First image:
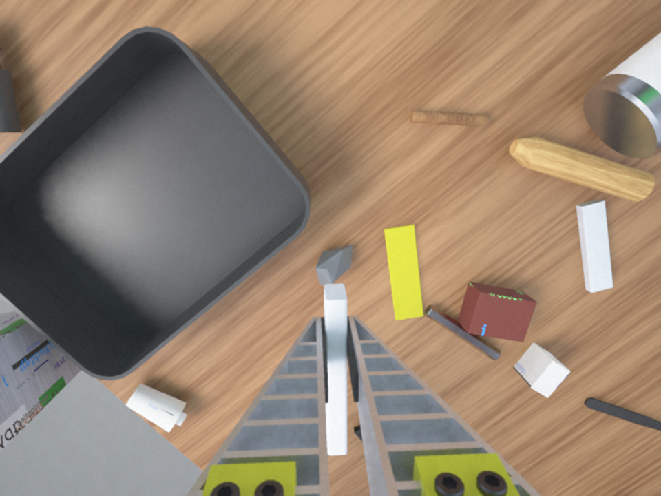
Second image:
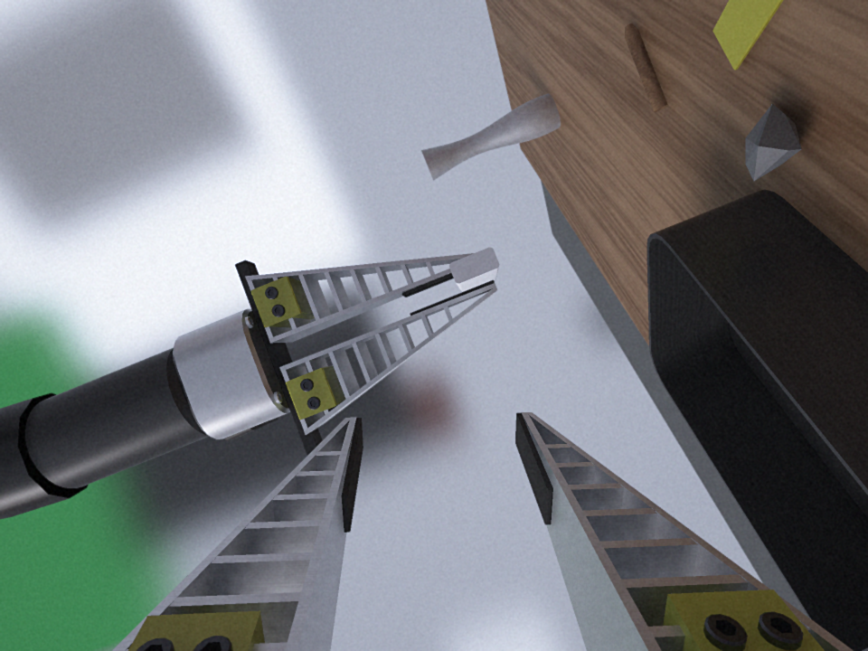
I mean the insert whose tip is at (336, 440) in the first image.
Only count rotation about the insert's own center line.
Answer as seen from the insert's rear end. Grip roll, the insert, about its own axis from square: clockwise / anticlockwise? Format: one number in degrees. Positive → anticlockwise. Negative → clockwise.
0
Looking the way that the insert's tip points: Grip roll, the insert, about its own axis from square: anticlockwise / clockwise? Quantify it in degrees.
0 degrees
